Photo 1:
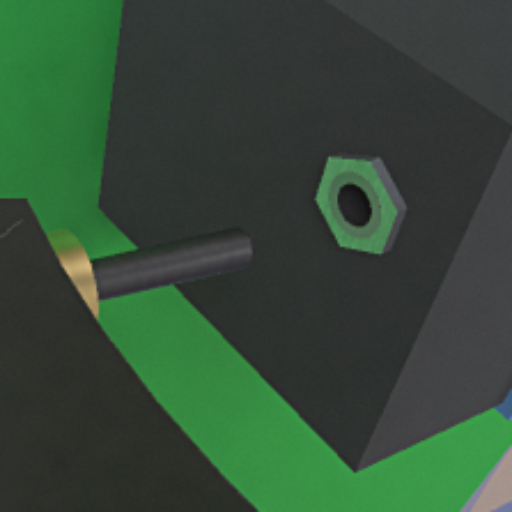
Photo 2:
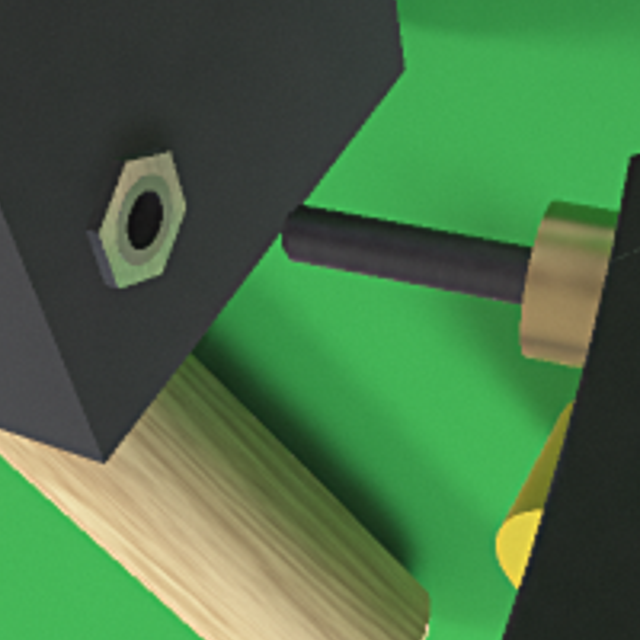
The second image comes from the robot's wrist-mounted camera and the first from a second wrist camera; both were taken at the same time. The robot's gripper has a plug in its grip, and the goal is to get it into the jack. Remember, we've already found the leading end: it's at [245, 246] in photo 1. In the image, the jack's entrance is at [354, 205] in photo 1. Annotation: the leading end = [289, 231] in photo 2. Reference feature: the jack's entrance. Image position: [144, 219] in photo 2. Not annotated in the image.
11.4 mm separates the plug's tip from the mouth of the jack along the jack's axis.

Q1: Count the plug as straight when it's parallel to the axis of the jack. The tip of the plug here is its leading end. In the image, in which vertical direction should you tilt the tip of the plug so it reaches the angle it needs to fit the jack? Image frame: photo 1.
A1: Up
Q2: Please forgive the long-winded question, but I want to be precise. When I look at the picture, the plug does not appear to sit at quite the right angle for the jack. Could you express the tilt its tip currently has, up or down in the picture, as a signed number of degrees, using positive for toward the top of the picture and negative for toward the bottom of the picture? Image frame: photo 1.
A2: -8°
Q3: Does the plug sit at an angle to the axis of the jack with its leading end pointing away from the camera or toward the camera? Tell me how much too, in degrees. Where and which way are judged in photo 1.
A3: Toward, 2 deg
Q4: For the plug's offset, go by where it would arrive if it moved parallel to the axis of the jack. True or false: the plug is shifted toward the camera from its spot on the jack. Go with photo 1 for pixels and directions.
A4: False
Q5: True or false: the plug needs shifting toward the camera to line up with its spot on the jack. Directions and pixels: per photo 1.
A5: True
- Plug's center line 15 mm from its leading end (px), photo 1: [101, 279]
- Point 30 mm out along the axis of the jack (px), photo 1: [87, 313]
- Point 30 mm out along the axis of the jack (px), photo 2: [529, 321]
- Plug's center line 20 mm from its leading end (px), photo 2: [570, 284]
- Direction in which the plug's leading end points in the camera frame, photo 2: [-0.96, -0.20, 0.20]
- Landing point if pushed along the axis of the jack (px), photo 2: [150, 195]
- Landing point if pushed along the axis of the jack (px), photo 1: [341, 207]
